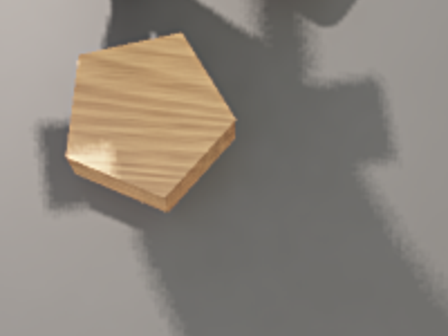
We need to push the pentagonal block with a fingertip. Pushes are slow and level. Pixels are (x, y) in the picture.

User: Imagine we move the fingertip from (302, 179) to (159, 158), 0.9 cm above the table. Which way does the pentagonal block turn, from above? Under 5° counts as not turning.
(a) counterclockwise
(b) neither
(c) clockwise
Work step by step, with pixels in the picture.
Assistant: In the picture, it goes mostly left.
The center of mass is at (147, 121).
The push's line passes below the center of mass.
Pushing left, below the center of mass, turns it clockwise.
Answer: c
